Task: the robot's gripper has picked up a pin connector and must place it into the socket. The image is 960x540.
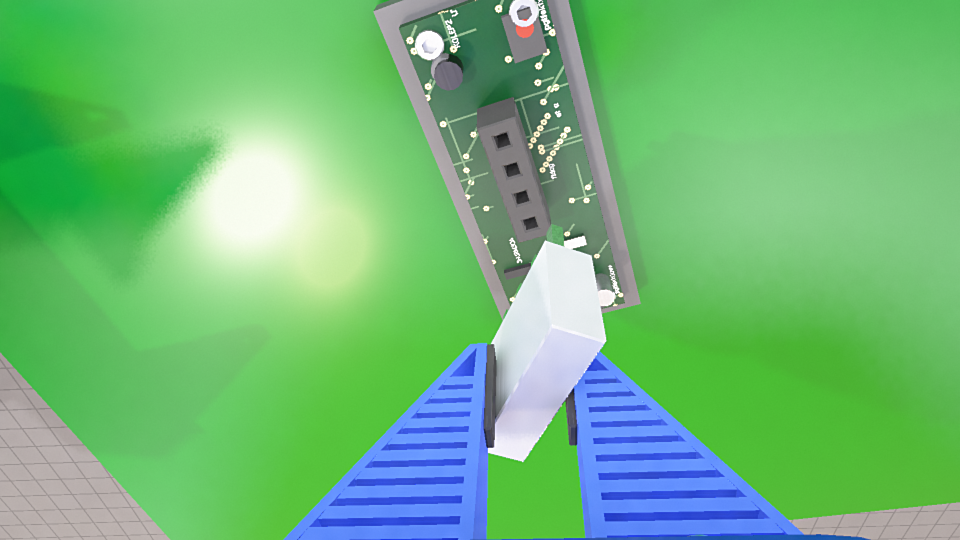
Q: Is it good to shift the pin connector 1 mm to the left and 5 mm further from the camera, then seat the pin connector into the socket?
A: No. That move goes the wrong way. Swing the pin connector's tail end 2° to the right, pivoting on its leading end. Turn it 39° anticlockwise, as seen from its tail end. Move the pin connector 1 mm to the left and 5 mm nearer to the camera. Then guide it straight in.

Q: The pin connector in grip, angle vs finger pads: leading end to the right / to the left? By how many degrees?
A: 0°

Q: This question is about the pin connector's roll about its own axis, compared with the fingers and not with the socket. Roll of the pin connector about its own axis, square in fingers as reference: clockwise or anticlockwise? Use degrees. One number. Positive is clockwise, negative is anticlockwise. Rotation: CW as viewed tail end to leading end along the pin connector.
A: 26
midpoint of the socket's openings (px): (517, 184)
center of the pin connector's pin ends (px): (530, 274)
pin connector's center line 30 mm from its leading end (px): (535, 383)
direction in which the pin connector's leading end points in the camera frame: [0.04, -0.61, 0.79]
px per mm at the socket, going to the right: 4.1
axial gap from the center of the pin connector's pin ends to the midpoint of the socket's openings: 30 mm
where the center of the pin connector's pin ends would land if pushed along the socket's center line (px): (523, 203)
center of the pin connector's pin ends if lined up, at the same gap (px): (524, 254)
